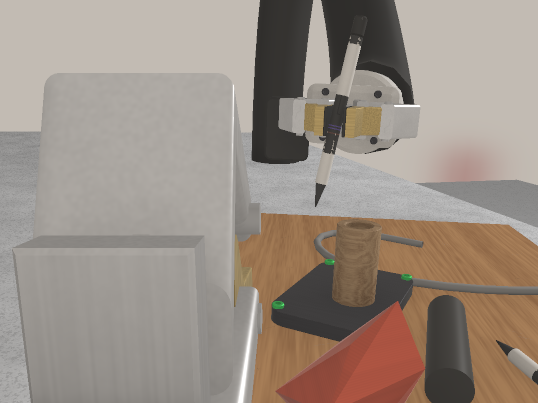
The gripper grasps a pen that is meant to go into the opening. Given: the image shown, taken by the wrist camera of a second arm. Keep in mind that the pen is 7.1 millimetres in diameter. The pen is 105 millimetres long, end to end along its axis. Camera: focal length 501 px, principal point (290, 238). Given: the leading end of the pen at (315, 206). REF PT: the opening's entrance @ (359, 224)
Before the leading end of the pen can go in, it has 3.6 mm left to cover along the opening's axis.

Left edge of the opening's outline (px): (345, 224)
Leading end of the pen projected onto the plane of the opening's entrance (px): (315, 213)
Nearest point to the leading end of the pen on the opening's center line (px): (360, 218)
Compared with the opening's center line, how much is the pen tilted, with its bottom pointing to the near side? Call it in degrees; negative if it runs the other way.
6
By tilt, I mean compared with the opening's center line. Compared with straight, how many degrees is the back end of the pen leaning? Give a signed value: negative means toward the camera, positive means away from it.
+6°
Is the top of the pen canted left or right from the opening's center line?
Right
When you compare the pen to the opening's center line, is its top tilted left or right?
Right
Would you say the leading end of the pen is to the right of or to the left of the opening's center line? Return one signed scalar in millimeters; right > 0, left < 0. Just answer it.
-25.2
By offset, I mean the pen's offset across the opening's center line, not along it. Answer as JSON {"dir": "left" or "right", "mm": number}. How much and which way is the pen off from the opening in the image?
{"dir": "left", "mm": 25.2}
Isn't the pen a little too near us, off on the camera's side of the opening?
No
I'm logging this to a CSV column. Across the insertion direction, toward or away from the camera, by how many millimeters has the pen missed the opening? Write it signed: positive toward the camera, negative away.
-19.0
